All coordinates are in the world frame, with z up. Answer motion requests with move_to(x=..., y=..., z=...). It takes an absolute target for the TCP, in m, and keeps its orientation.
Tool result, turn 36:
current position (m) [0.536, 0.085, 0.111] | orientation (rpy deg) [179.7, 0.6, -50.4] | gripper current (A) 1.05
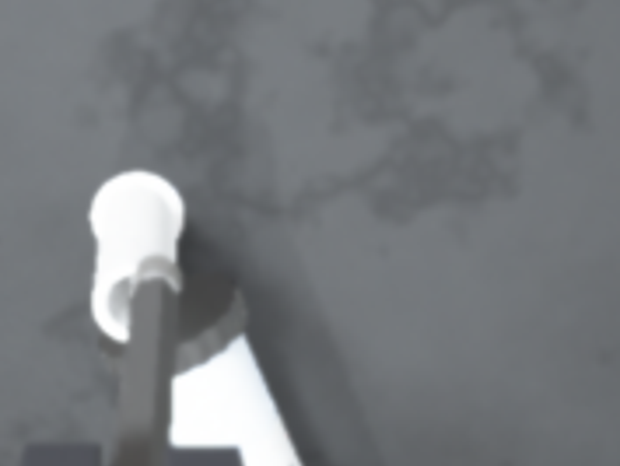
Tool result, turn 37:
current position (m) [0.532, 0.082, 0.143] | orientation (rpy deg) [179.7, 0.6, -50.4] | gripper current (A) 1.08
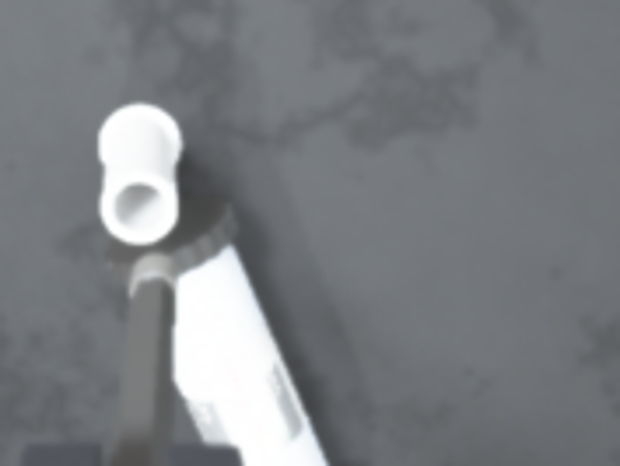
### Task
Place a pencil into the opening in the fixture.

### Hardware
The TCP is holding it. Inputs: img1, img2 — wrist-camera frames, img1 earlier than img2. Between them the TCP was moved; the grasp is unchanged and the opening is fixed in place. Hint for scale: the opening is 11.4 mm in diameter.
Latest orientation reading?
[179.7, 0.6, -50.4]
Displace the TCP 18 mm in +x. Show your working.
Now at [0.532, 0.082, 0.143]
Move by [0.018, 0.000, 0.000]
x: 0.532 + 0.018 = 0.550
y: 0.082 + 0.000 = 0.082
z: 0.143 + 0.000 = 0.143
=> move_to(x=0.550, y=0.082, z=0.143)
